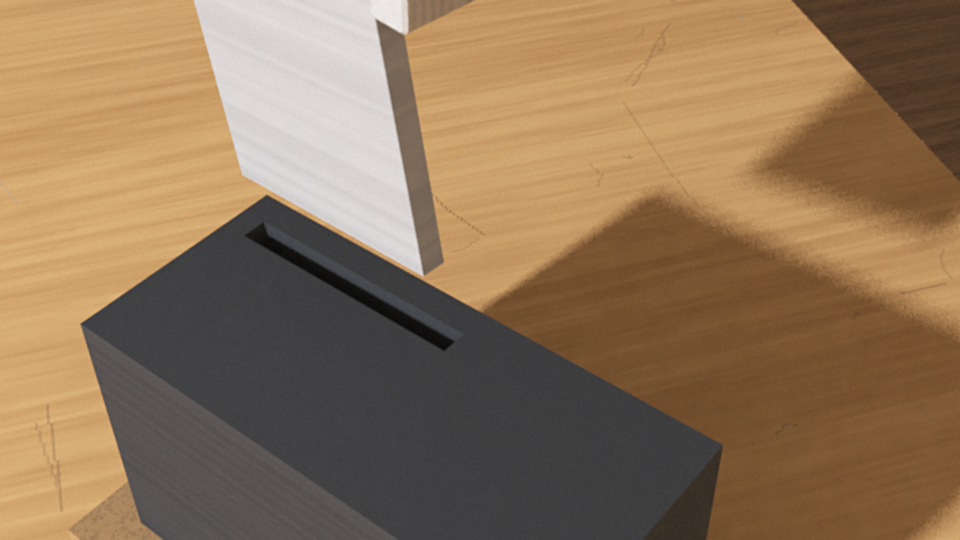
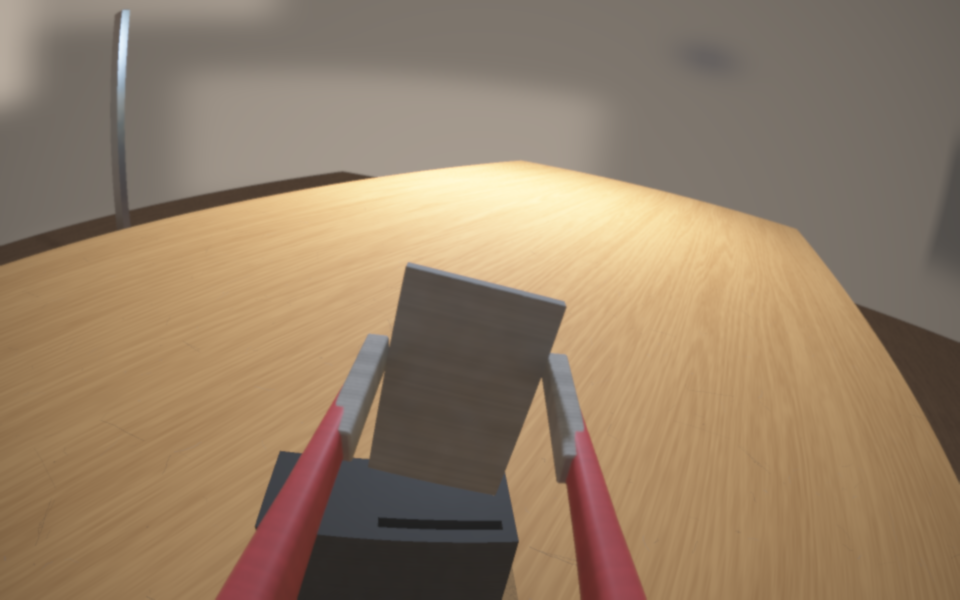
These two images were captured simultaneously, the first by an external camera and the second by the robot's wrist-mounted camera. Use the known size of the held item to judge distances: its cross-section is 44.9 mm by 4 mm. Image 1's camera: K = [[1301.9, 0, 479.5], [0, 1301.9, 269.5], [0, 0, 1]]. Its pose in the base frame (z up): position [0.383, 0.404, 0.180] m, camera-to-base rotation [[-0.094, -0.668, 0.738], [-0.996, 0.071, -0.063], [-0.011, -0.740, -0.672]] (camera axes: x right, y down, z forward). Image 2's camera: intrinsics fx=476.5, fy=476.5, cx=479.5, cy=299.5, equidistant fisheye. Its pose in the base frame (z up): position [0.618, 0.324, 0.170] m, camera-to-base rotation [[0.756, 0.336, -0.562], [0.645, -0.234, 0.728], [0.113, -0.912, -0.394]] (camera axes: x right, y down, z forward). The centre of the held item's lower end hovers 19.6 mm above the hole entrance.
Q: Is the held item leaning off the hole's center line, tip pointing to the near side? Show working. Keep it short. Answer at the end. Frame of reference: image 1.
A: If it were straight, the held item would be seen about 50° from end-on
It's seen about 56° from end-on
Its back end leans 56 - 50 = 6° to the far side, so its tip points to the near side
Answer: Yes
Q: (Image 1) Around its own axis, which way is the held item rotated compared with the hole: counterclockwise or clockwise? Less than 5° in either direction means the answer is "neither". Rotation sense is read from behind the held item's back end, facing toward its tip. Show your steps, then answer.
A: Across its tip, its midline runs from [326, 223] to [347, 210]
Matched to the hole, that would run from [327, 223] to [345, 210]
So it's rolled about 7° clockwise
Answer: Clockwise
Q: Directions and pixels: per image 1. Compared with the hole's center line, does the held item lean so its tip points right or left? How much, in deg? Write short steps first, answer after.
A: Tip at [336, 216]
30 mm back along its center line: [296, 42]
If it were straight, that would be at [318, 50]
The difference has a component of 21.1 px left
At about 7.21 px/mm, that's 21.1 / 7.21 = 2.9 mm
Its back end leans asin(2.9 / 30) = 6° that way, so its tip points right
Answer: Right, 6°
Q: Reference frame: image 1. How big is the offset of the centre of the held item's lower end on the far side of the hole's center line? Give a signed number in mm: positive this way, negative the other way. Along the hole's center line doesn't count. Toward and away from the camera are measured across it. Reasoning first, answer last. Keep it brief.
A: Image 1: tip at [336, 216], hole at [349, 282]
Image 2: tip at [432, 479], hole at [440, 524]
Let g be the gap along the axis, d the offset away from image 1's camera, and s the offset to the right in image 1
s ≈ -0.8 mm
In image 1 it looks 10.3 mm out along the axis: 0.74 g + 0.67 d = 10.3
In image 2 it looks 15.7 mm out along the axis: 0.63 g - 0.46 d - 0.62 s = 15.7
Solving: g = 19.6 mm, d = -6.2 mm
Answer: -6.2
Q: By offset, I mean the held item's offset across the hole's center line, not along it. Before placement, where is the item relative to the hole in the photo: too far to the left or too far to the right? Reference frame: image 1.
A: It's too far to the left.
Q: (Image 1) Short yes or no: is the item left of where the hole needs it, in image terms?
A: Yes
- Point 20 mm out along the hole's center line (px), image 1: [339, 189]
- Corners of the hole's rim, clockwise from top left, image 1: [243, 235], [263, 221], [463, 334], [444, 351]
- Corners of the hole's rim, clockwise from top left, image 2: [378, 517], [501, 520], [503, 529], [377, 527]
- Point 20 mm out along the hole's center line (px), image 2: [444, 488]
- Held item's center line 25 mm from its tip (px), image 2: [447, 424]
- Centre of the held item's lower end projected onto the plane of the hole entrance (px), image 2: [429, 515]
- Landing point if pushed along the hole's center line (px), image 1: [347, 308]
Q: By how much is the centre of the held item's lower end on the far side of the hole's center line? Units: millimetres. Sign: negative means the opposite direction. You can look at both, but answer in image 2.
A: 4.3
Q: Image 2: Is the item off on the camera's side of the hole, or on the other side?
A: the other side
